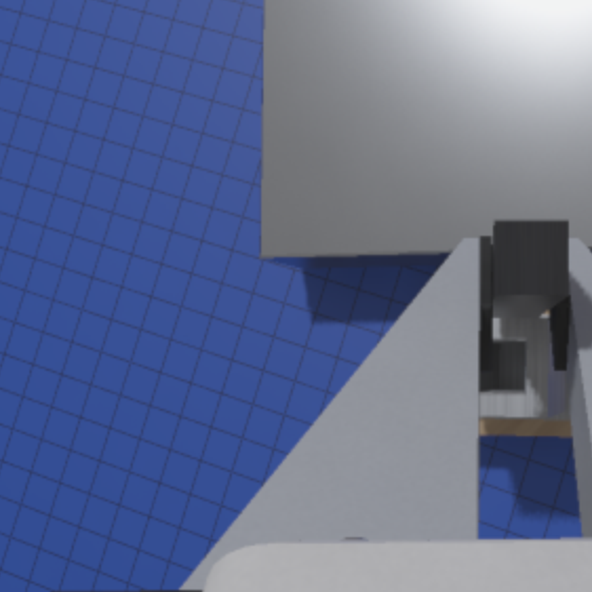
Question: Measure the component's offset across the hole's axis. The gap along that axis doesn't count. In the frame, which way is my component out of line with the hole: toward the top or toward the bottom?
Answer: top
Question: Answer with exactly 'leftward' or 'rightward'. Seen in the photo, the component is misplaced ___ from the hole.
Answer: rightward
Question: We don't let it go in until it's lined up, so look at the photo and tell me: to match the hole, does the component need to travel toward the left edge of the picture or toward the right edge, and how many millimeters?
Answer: Toward the left edge, 3.9 mm
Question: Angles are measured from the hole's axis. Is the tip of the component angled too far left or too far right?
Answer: Too far left
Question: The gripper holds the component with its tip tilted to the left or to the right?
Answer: The tip is tilted to the left.
